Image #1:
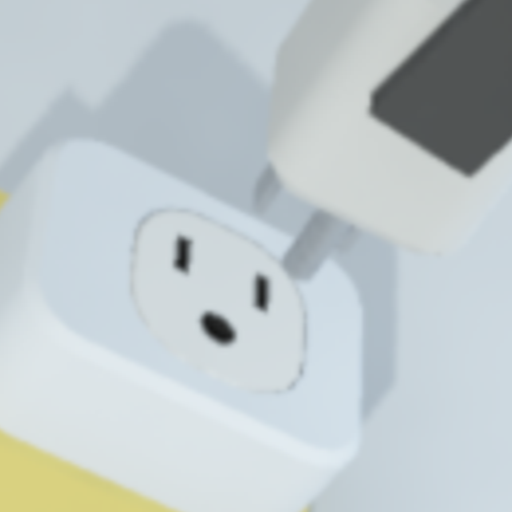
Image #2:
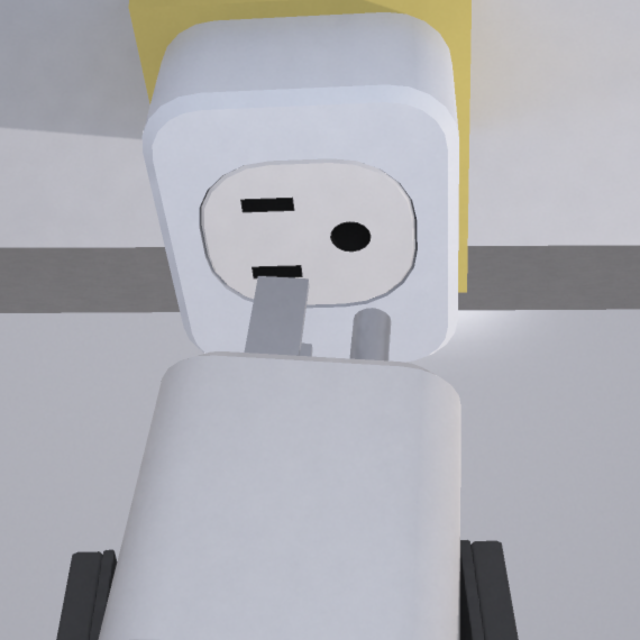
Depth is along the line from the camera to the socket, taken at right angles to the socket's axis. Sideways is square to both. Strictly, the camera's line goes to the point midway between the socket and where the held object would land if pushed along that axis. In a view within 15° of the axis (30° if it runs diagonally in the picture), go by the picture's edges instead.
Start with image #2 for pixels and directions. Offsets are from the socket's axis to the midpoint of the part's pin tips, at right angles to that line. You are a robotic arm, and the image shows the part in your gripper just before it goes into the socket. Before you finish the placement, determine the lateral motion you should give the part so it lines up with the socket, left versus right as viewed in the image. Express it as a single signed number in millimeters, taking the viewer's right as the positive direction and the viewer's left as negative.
-3 mm
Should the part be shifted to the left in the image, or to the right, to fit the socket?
It should be shifted to the left.
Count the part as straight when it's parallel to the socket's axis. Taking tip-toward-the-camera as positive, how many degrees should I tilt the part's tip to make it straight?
-4 degrees
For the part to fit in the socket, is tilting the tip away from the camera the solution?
Yes
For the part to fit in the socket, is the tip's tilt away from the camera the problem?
No
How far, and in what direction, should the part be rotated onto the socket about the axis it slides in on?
3 degrees counterclockwise
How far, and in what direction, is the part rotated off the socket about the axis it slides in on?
3 degrees clockwise
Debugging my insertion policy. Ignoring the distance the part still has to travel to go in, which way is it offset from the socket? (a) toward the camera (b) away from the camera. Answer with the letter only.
a
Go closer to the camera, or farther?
Farther.
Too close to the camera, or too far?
Too close.
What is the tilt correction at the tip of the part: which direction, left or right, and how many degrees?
Left, 3°
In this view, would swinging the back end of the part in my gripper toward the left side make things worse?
Yes
